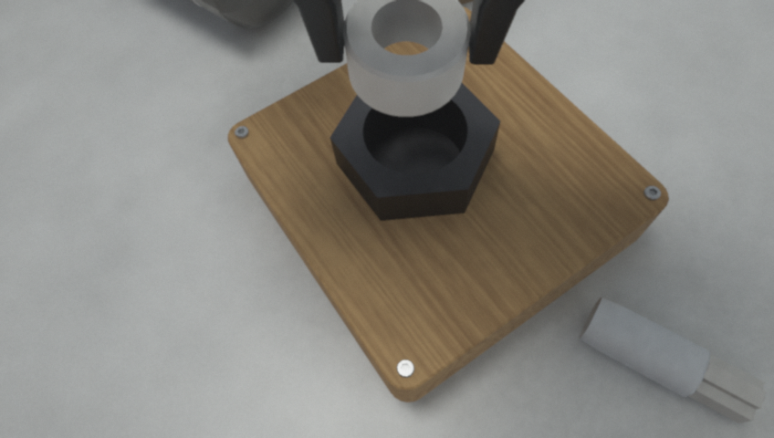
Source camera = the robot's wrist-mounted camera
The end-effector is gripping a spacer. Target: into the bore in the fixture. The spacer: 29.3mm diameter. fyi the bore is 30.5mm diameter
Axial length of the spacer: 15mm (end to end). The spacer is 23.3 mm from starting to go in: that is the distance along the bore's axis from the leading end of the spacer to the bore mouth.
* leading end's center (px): [406, 67]
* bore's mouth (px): [415, 129]
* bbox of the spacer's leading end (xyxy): [348, 21, 463, 116]
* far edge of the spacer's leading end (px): [405, 21]
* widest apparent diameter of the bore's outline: 105 px
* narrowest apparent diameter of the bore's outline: 85 px
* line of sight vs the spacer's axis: 38°
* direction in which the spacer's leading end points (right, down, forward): [0.02, 0.37, 0.93]
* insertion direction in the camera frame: [0.05, 0.45, 0.89]
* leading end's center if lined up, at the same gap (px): [414, 73]
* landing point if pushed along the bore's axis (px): [407, 123]
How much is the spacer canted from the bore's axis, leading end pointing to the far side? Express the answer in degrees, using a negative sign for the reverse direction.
5
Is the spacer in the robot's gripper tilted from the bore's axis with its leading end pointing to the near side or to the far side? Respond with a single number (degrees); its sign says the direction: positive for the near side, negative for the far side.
-5
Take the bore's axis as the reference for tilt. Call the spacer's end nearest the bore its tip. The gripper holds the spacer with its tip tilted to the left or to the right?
The tip is tilted to the left.
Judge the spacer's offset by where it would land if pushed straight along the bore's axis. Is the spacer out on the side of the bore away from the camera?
Yes
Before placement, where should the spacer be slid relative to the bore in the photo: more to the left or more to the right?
It should be slid more to the right.
